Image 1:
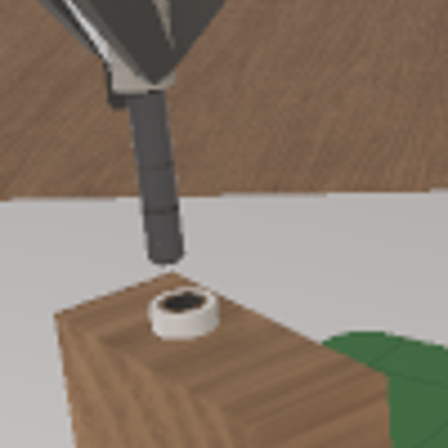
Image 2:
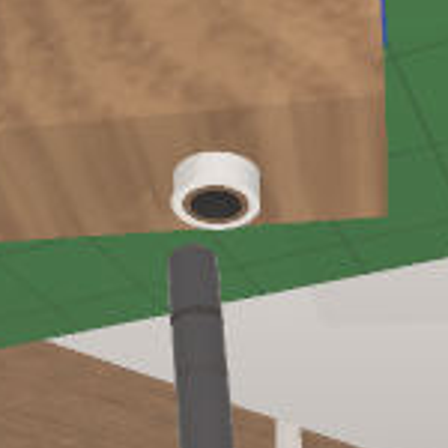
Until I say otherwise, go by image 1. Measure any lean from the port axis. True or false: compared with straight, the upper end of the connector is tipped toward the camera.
False
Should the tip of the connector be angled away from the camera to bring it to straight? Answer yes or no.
yes
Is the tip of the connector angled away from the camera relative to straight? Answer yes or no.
no
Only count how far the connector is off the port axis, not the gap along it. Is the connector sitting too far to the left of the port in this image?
Yes
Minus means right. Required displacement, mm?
-1.8 mm
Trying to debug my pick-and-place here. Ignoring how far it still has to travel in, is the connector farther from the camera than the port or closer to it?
Closer
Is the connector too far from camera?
No
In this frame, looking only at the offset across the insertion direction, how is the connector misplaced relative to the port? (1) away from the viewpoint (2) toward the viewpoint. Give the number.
2
